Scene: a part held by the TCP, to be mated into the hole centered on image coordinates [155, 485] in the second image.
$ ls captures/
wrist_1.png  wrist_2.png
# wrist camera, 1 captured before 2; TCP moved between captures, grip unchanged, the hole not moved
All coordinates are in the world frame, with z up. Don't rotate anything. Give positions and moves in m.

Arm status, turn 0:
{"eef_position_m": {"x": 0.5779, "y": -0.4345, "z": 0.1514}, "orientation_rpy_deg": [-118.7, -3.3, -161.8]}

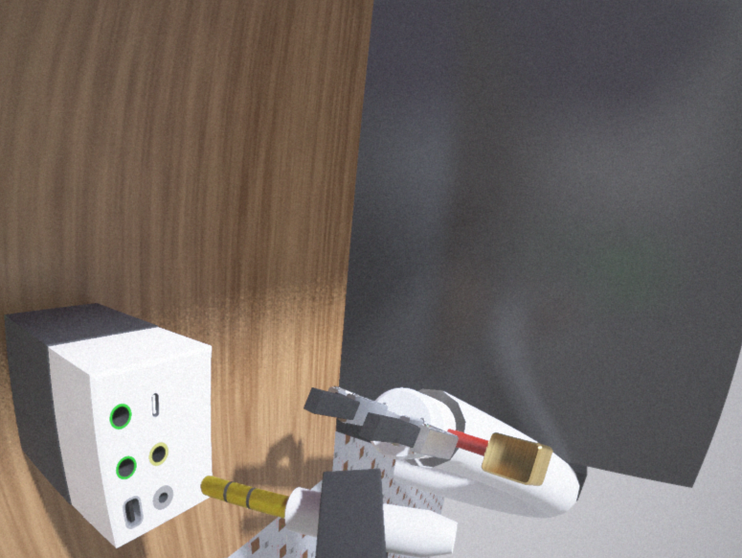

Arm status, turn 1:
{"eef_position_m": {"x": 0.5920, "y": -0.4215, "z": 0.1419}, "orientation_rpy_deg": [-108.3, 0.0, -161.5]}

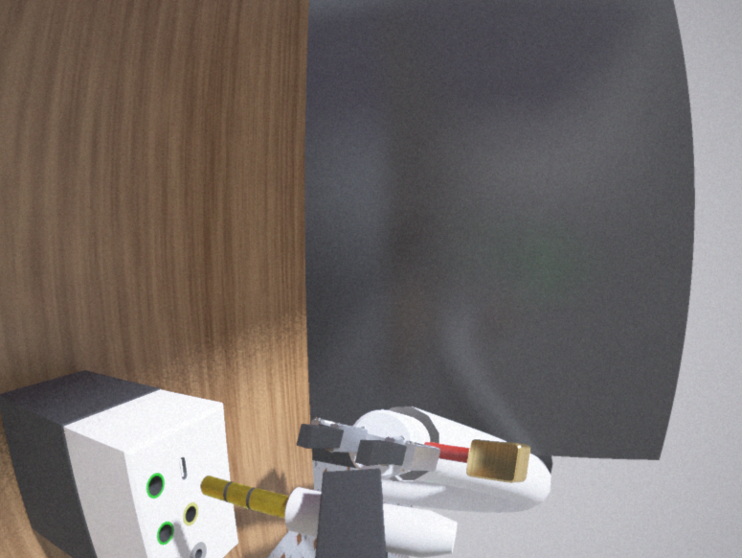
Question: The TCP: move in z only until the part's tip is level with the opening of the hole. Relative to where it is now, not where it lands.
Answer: {"x": 0.0000, "y": 0.0000, "z": -0.0205}
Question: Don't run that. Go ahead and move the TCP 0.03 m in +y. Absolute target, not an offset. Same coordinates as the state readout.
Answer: {"x": 0.5920, "y": -0.3915, "z": 0.1419}
